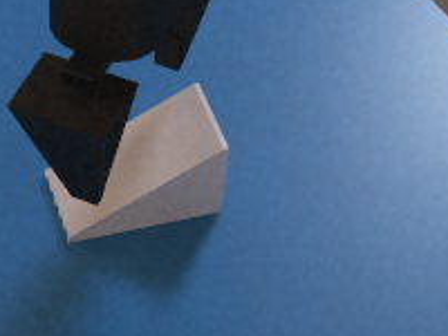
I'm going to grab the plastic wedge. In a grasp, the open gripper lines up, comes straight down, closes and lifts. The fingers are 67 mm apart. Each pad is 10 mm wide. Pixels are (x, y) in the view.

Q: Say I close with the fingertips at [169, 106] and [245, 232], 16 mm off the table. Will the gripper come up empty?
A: No
